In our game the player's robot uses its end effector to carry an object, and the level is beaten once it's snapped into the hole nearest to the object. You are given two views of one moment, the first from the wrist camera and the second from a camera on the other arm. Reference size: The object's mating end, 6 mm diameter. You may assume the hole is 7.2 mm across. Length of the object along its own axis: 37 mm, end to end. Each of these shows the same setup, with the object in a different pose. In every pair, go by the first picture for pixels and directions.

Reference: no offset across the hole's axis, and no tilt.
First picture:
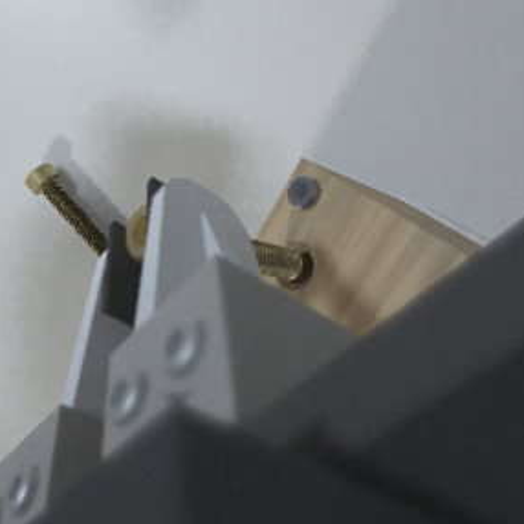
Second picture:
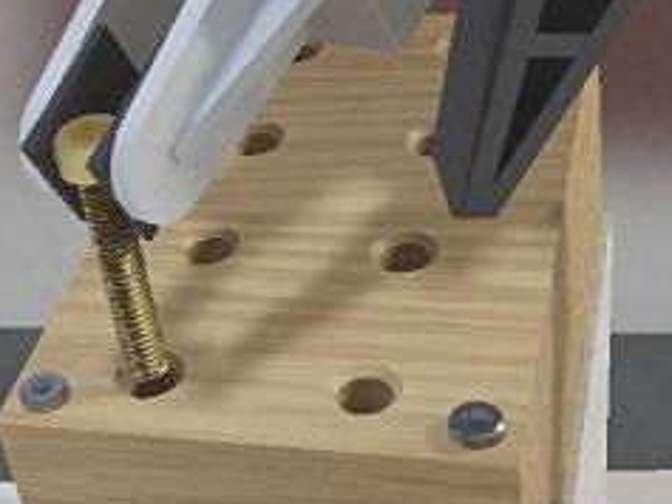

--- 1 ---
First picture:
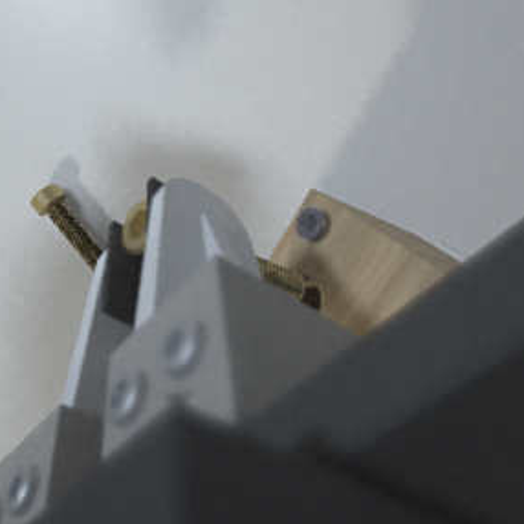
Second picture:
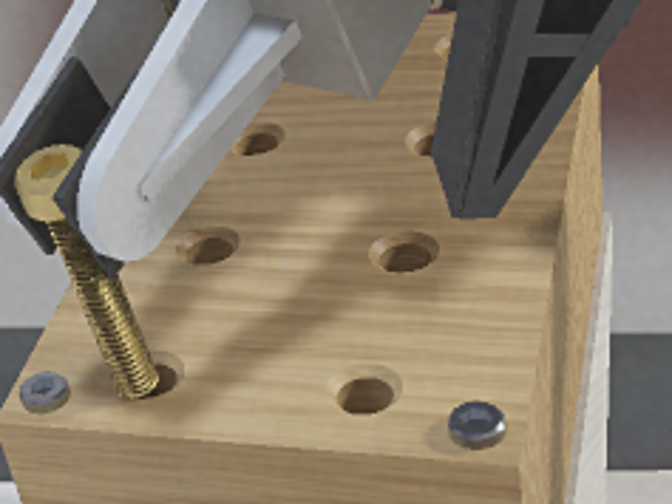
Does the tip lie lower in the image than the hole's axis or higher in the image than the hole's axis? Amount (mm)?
2 mm higher

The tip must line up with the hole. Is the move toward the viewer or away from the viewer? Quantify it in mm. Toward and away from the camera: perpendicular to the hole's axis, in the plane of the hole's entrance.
2 mm toward

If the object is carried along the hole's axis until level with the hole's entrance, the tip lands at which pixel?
(295, 289)

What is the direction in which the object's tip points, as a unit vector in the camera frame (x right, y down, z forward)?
[0.75, 0.35, 0.57]
